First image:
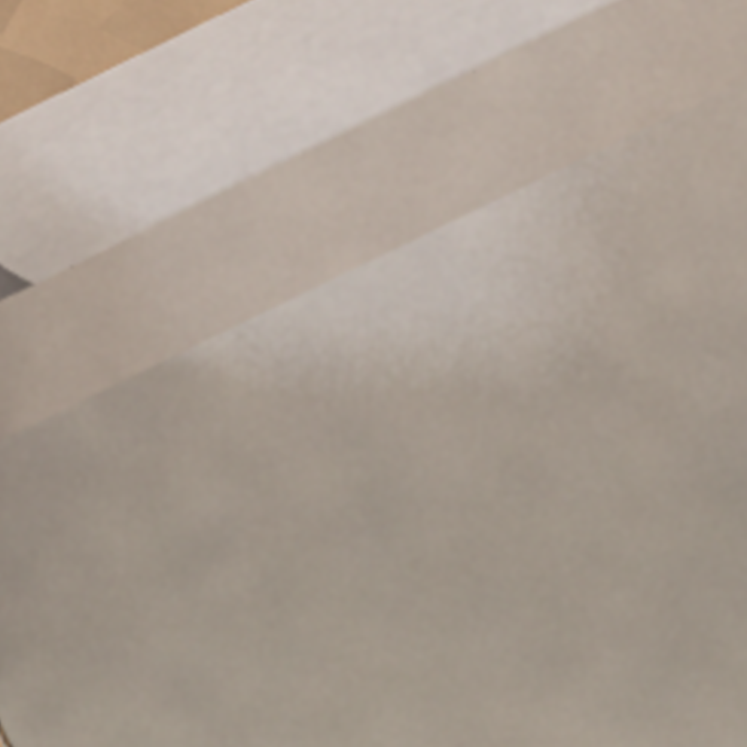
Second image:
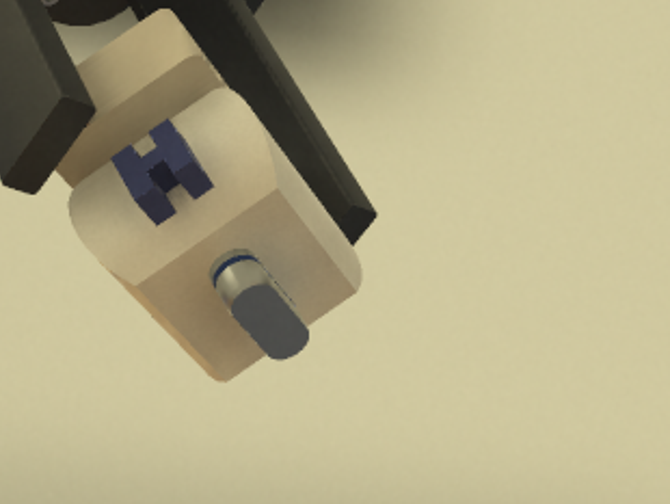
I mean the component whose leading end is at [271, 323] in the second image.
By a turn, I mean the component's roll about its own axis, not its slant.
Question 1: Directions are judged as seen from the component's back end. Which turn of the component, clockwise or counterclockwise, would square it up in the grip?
clockwise
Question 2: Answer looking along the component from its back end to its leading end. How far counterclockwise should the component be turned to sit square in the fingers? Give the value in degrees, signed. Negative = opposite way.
-25
